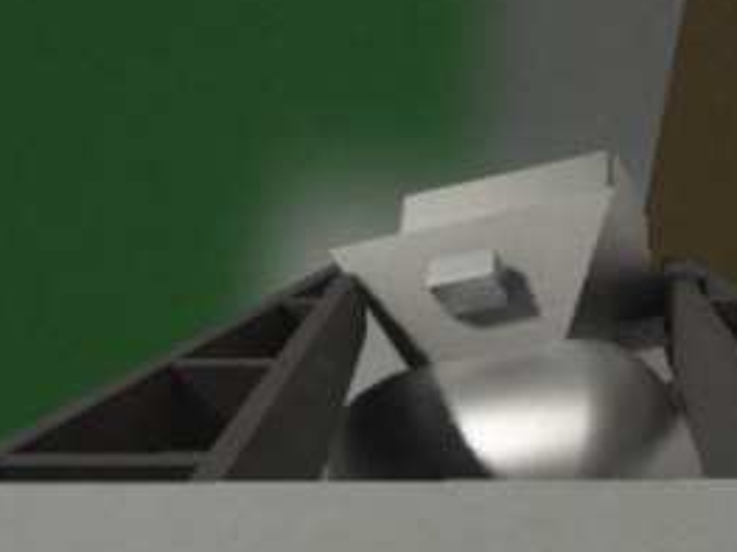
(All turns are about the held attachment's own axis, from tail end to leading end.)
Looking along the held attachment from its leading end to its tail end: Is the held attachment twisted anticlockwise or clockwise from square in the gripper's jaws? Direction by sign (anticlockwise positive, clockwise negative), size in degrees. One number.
-21
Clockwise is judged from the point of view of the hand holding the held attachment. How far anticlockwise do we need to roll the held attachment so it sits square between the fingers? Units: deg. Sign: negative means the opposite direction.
-21
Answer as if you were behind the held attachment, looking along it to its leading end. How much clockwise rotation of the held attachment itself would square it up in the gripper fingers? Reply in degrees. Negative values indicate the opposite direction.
21
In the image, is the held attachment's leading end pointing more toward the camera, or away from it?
Away
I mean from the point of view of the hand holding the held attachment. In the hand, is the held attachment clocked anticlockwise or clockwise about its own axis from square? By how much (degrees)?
Anticlockwise, 21 degrees
